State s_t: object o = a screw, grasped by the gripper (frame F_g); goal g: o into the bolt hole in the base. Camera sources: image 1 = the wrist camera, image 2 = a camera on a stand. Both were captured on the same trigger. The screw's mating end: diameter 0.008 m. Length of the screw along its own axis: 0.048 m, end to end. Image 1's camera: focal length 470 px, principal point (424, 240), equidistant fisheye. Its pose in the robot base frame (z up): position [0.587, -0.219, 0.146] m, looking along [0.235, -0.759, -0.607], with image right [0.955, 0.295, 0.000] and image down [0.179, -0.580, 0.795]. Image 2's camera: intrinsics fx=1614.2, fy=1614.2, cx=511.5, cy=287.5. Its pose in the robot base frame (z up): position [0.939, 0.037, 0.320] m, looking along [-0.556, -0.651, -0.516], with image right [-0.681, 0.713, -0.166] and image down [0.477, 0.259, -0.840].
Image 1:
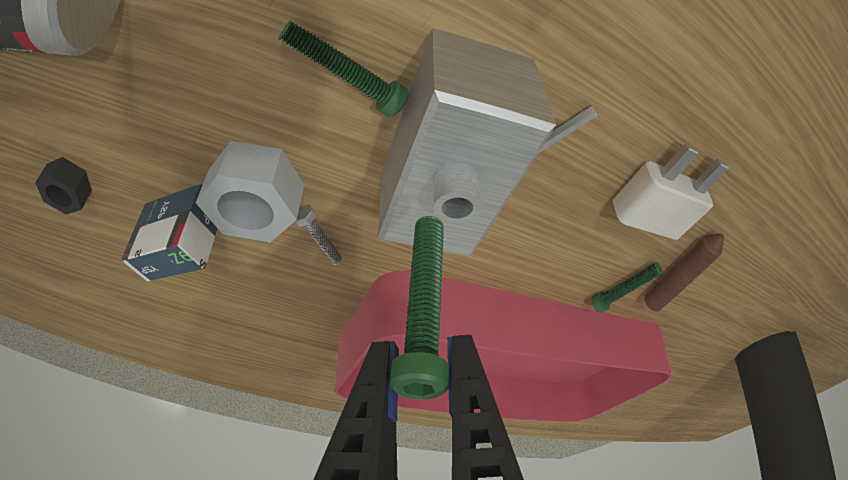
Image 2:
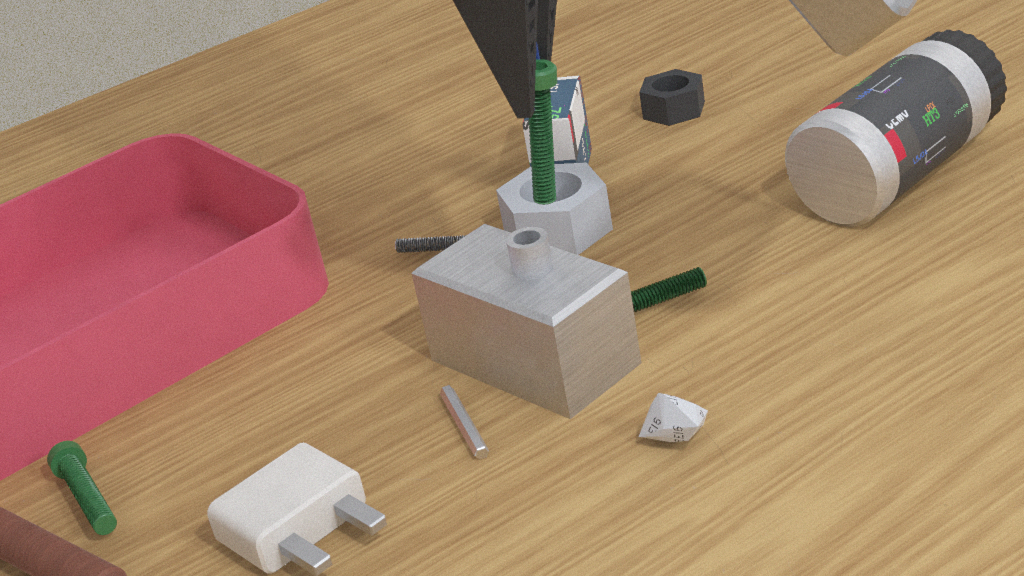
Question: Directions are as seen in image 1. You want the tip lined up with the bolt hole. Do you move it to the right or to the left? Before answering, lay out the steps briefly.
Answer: Tip at (429, 225), bolt hole at (457, 208)
Gap along the axis ≈ 10.3 mm
Pushed straight in, it lands at (429, 197)
Its miss has a component of 27.9 px to the left
Scale that way ≈ 3.45 px/mm
Offset = 27.9 / 3.45 = 8.1 mm
Answer: right
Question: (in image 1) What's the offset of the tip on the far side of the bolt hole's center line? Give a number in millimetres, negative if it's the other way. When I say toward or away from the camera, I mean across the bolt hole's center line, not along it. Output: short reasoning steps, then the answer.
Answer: Image 1: tip at (429, 225), bolt hole at (457, 208)
Image 2: tip at (544, 199), bolt hole at (526, 237)
Let g be the gap along the axis, d the offset away from image 1's camera, and s the offset to the right in image 1
s ≈ -8.1 mm
In image 1 it looks 4.2 mm out along the axis: 0.75 g + 0.66 d + 0.03 s = 4.2
In image 2 it looks 8.3 mm across the axis (right is positive): -0.88 d - 0.47 s = 8.3
Solving: g = 10.4 mm, d = -5.1 mm
Answer: -5.1
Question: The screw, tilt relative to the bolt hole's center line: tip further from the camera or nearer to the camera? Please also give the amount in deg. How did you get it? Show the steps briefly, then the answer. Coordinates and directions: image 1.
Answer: Tip at (429, 225)
30 mm back along its center line: (423, 318)
If it were straight, that would be at (430, 324)
The difference has a component of 5.6 px nearer to the camera
At about 1.98 px/mm, that's 5.6 / 1.98 = 2.8 mm
Its rear end leans asin(2.8 / 30) = 5° that way, so its tip points further from the camera
Answer: further, 5°
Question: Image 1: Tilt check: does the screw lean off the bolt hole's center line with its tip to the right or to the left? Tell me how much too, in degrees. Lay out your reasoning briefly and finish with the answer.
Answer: Tip at (429, 225)
30 mm back along its center line: (423, 318)
If it were straight, that would be at (430, 324)
The difference has a component of 6.1 px to the left
At about 4.28 px/mm, that's 6.1 / 4.28 = 1.4 mm
Its rear end leans asin(1.4 / 30) = 3° that way, so its tip points to the right
Answer: right, 3°
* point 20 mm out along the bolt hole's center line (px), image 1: (460, 264)
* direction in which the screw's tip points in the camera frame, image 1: [0.05, -0.73, 0.68]
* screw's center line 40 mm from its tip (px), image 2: (538, 89)
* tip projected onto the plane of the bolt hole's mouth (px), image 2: (549, 226)
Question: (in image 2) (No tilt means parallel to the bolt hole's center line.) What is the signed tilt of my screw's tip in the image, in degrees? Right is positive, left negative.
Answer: -6°
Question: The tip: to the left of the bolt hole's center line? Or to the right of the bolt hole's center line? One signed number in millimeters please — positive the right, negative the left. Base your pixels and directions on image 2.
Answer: 8.2
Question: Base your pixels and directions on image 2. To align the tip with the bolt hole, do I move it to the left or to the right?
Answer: left
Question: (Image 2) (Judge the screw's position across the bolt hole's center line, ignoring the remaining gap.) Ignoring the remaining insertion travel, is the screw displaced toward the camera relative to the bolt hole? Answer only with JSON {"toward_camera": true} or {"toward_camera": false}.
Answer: {"toward_camera": false}
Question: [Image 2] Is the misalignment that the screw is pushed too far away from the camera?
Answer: Yes
